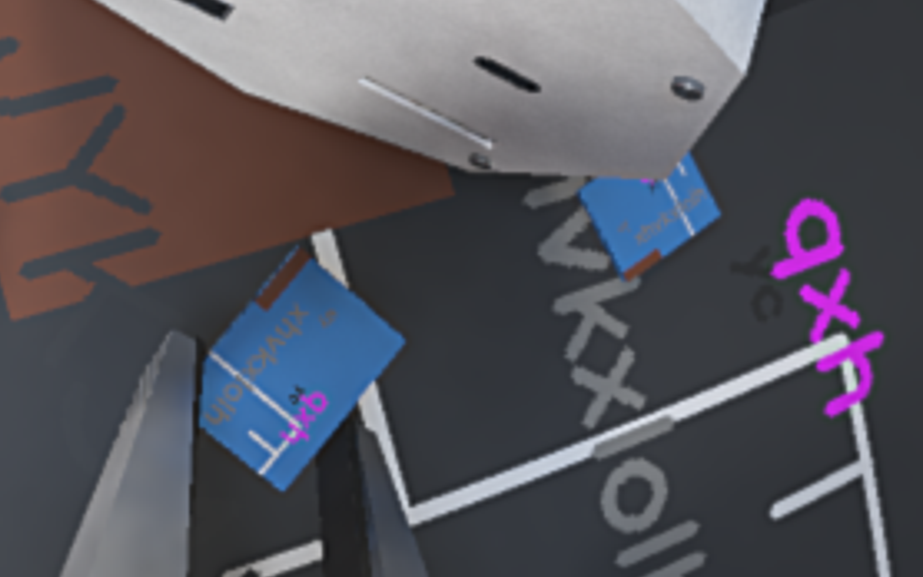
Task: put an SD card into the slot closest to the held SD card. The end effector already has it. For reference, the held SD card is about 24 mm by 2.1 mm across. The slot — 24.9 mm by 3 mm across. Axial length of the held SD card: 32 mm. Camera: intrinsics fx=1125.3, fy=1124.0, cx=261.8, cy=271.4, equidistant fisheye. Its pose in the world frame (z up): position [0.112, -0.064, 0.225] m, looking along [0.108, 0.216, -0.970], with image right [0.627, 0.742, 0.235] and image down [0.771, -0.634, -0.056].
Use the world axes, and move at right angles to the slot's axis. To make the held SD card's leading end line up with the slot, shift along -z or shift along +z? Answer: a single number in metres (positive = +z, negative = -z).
0.0034

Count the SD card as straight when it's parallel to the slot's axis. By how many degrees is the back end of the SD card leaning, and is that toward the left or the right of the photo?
17°, toward the left.

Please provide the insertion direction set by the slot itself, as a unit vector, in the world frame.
[-0.45, 0.89, 0.00]

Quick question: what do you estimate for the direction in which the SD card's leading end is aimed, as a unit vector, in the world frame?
[-0.18, 0.98, 0.10]

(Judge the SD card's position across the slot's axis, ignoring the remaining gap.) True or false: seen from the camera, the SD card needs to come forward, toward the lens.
True

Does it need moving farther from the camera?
No.

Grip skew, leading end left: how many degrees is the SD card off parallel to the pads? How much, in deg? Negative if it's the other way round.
-12

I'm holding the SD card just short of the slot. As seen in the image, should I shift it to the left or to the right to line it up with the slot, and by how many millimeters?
To the right, 1.1 mm

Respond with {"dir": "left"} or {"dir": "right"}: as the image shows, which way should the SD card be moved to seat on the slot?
{"dir": "right"}

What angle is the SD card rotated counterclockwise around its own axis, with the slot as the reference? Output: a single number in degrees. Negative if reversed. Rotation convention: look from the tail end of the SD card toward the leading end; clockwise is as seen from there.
-3

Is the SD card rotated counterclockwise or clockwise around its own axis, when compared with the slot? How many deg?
Clockwise, 3 degrees

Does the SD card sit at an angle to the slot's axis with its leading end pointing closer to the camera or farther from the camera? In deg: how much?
Closer, 1 degree
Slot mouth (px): (430, 113)
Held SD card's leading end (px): (352, 293)
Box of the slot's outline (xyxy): [361, 77, 497, 146]
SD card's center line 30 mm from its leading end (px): (234, 437)
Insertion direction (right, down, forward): [0.38, -0.91, 0.14]
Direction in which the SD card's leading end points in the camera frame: [0.63, -0.77, 0.10]
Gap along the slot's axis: 0.0324 m
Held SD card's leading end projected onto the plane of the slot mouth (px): (422, 116)
